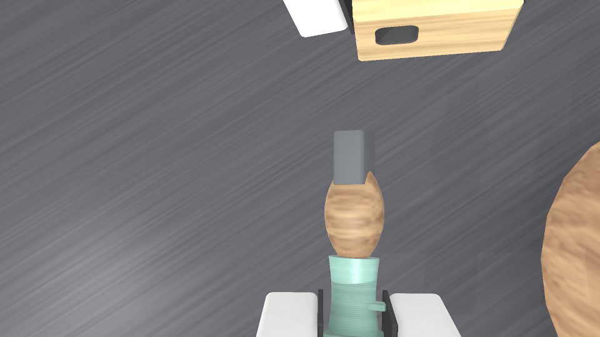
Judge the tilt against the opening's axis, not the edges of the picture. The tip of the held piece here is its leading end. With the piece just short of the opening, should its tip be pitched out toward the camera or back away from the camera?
Back away from the camera
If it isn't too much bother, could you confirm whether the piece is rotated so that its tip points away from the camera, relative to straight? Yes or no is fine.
No
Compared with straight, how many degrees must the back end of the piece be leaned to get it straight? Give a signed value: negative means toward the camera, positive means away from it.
-9.5°
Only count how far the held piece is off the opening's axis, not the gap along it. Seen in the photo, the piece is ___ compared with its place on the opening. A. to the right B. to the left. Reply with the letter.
B
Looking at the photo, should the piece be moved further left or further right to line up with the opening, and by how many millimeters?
Further right, 9.0 mm
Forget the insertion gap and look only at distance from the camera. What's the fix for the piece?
Move it toward the camera.
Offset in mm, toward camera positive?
-6.1 mm
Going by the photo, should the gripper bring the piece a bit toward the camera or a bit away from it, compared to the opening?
A bit toward the camera, 6.1 mm.
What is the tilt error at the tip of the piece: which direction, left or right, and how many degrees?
Right, 3.4°
